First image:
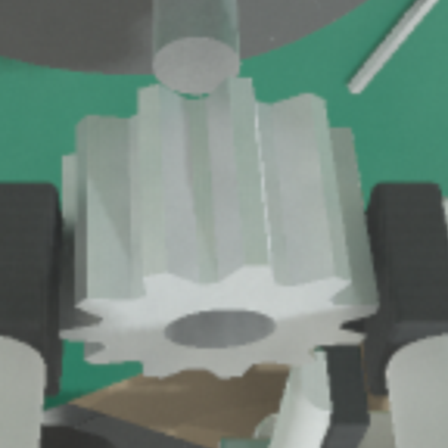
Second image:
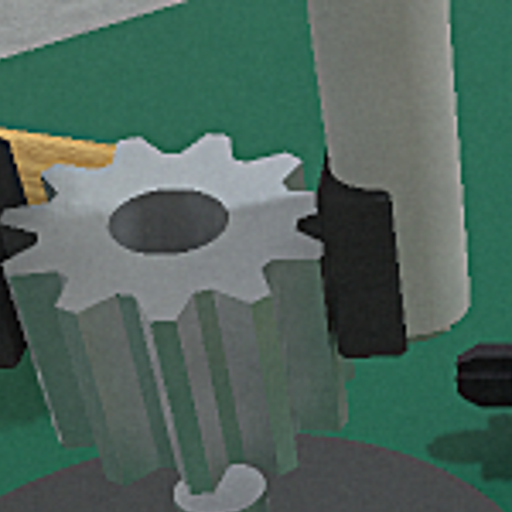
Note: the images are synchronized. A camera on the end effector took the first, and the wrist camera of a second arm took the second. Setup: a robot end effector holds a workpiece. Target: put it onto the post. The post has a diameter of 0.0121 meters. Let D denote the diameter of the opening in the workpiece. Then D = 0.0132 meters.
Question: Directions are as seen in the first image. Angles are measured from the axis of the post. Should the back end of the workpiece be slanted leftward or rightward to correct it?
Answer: It should be slanted leftward.
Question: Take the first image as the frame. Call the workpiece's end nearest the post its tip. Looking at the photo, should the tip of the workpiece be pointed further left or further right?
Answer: It should be pointed further right.
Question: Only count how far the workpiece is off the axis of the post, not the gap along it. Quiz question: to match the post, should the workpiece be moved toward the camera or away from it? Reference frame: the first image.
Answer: Toward it
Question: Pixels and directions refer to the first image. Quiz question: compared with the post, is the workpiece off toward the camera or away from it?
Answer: Away from it
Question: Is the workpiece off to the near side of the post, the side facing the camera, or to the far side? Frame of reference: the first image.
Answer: far
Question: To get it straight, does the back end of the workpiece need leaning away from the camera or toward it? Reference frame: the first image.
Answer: Toward the camera
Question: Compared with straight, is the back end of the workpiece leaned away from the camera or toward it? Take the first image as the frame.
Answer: Away from the camera
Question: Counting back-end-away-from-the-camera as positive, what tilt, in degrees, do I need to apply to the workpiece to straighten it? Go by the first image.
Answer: -6 degrees
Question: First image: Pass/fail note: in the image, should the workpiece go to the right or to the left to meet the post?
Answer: To the left
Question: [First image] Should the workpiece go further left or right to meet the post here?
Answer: left
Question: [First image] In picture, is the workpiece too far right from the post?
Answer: Yes
